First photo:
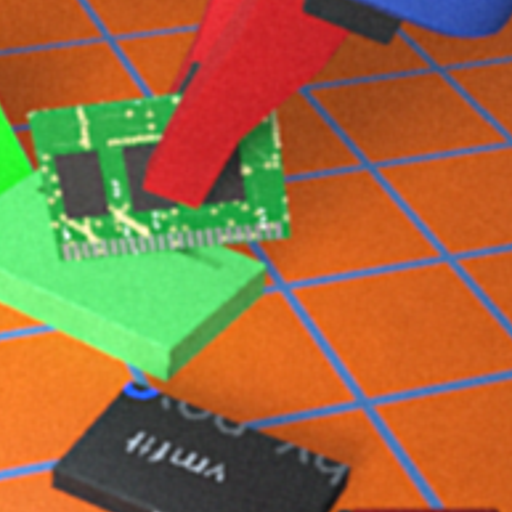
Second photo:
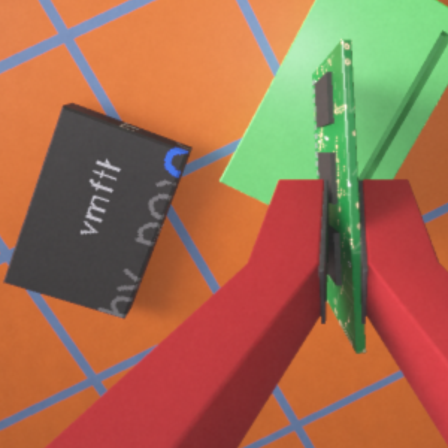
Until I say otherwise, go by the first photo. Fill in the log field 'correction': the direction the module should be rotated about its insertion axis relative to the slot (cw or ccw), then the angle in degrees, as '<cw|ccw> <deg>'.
cw 30

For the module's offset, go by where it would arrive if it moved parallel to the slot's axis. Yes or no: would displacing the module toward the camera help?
No

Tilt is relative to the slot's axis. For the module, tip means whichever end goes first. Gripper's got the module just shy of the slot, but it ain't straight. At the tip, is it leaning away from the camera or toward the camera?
Toward

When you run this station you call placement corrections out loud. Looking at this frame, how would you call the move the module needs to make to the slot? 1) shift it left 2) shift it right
1

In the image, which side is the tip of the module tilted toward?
Right
